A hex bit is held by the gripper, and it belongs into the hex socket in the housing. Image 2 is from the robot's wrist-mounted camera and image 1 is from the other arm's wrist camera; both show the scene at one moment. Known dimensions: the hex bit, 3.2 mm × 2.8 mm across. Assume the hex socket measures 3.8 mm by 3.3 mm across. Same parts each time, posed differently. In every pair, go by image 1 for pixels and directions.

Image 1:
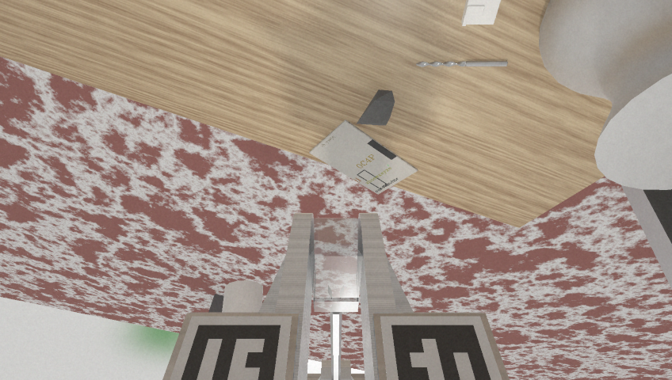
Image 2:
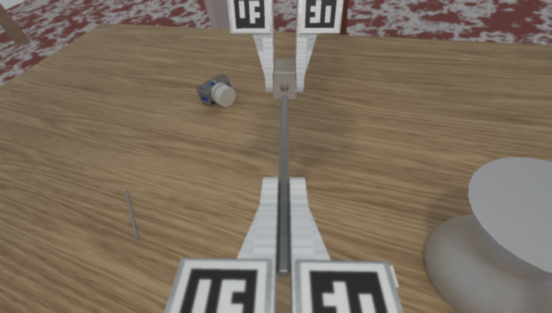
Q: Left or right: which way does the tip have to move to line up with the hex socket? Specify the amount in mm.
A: 0 mm
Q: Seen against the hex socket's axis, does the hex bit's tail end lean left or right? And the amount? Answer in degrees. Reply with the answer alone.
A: 0.0 degrees
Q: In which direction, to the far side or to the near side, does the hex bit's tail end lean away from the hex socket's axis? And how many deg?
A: 0.0 degrees
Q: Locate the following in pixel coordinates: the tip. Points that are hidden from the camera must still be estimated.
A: (336, 308)
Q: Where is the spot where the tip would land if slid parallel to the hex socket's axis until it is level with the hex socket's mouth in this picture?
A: (336, 293)
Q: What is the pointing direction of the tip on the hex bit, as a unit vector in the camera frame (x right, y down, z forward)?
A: [0.00, -0.72, -0.69]

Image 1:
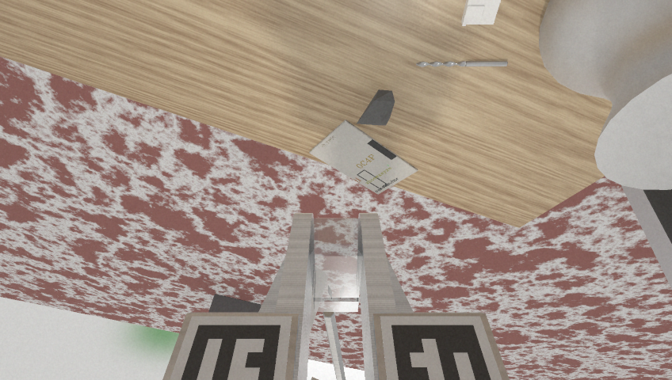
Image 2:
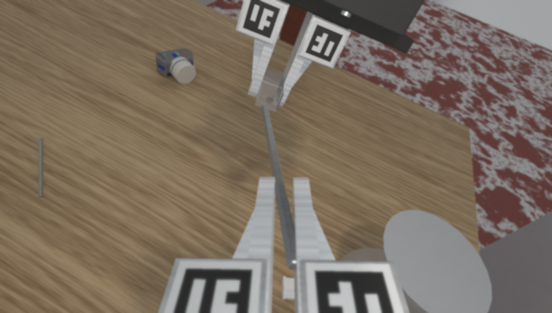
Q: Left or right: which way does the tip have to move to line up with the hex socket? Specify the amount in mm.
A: Right, 2 mm
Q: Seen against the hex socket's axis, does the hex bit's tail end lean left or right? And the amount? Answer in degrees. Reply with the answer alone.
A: Right, 5.5 degrees
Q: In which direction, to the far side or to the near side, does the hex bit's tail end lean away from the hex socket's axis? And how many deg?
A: Near side, 7.8 degrees
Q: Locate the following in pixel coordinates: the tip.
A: (328, 312)
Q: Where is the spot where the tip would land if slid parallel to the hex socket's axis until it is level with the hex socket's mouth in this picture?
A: (328, 295)
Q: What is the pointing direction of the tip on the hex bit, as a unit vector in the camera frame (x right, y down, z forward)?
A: [-0.10, -0.80, -0.59]

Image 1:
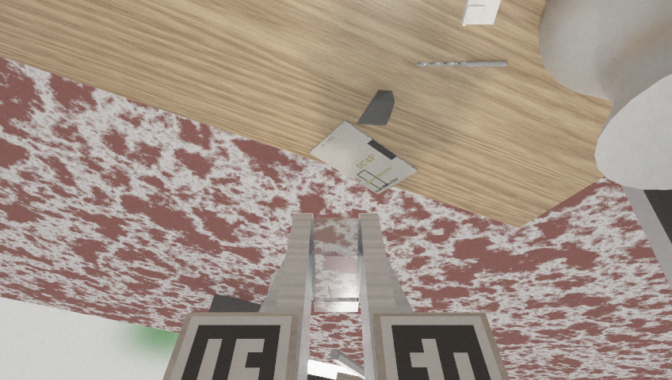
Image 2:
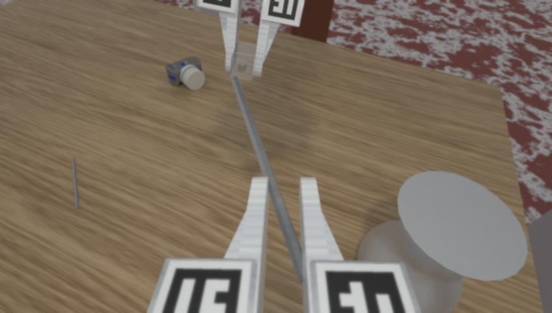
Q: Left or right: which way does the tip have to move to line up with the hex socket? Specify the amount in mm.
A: 0 mm
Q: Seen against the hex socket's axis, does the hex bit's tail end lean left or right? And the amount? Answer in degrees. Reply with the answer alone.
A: Right, 20.1 degrees
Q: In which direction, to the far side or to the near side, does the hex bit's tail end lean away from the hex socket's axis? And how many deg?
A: Far side, 8.3 degrees
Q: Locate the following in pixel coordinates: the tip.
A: (334, 354)
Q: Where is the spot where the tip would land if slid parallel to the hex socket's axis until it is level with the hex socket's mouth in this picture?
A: (334, 314)
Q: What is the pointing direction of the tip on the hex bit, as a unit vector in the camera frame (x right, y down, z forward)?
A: [-0.34, -0.58, -0.74]

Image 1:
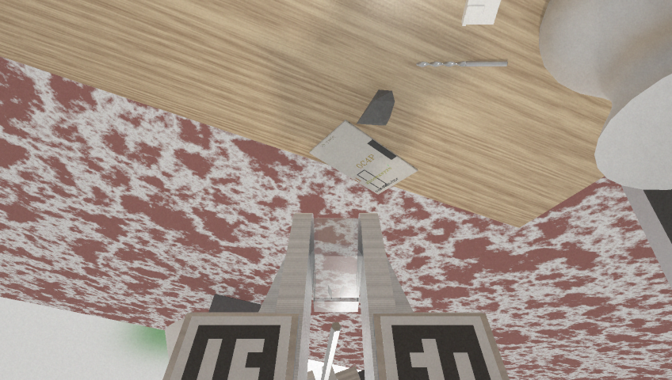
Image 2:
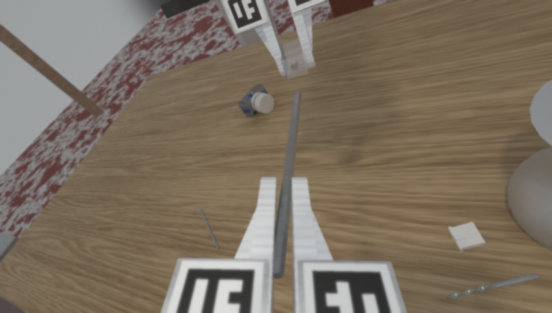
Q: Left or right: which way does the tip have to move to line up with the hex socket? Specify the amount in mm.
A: 0 mm
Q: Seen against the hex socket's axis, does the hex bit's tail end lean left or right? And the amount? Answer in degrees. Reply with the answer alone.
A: Left, 5.5 degrees
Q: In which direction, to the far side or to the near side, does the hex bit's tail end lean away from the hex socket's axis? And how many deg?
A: Far side, 0.5 degrees
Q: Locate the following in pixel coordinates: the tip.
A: (336, 326)
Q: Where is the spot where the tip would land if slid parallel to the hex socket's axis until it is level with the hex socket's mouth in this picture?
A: (336, 284)
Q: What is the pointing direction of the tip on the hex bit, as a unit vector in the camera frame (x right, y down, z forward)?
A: [0.10, -0.71, -0.69]

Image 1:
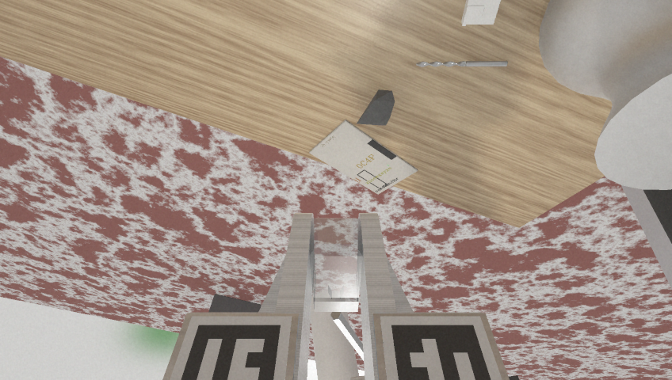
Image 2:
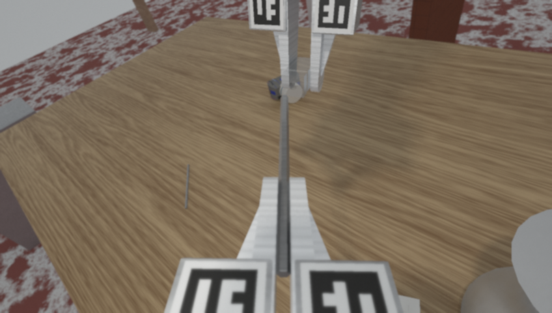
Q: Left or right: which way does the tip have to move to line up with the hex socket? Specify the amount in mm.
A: 0 mm
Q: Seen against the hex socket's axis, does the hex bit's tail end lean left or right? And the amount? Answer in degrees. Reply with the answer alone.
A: Right, 18.6 degrees
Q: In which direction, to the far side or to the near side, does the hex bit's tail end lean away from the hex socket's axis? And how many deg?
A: Far side, 0.5 degrees
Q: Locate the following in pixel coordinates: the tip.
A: (335, 314)
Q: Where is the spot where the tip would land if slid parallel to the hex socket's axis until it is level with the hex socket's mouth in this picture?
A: (335, 293)
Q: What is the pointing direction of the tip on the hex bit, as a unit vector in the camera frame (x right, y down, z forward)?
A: [-0.32, -0.68, -0.66]
